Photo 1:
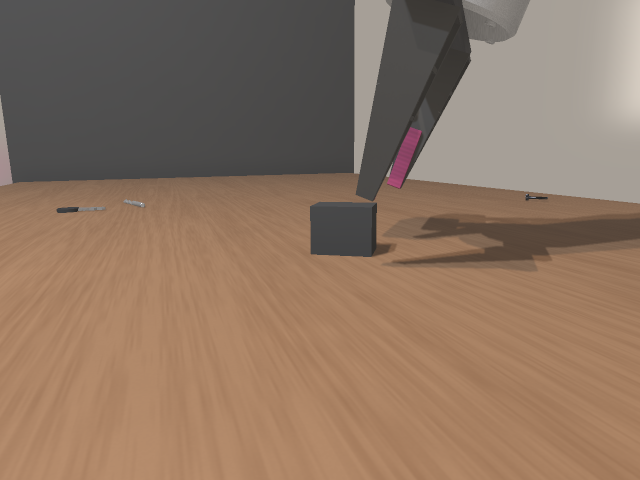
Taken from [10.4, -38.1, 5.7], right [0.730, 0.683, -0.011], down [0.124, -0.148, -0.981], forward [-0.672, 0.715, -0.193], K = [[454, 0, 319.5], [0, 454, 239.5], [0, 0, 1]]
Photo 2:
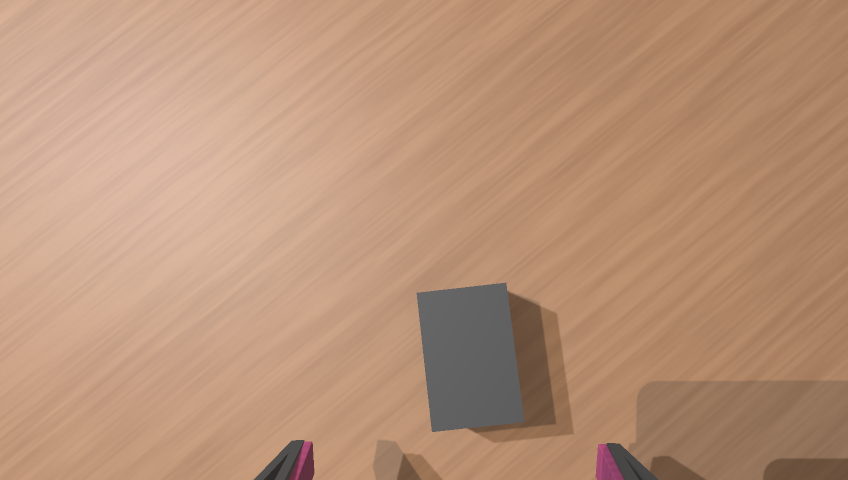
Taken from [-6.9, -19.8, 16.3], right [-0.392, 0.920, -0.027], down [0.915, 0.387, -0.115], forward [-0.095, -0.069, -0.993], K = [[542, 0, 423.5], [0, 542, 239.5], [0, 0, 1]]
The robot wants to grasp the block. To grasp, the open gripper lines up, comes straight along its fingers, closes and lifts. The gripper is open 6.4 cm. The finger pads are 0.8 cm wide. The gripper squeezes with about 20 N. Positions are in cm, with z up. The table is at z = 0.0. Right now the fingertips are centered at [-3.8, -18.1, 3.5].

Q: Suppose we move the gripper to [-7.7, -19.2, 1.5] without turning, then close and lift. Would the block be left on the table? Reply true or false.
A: false
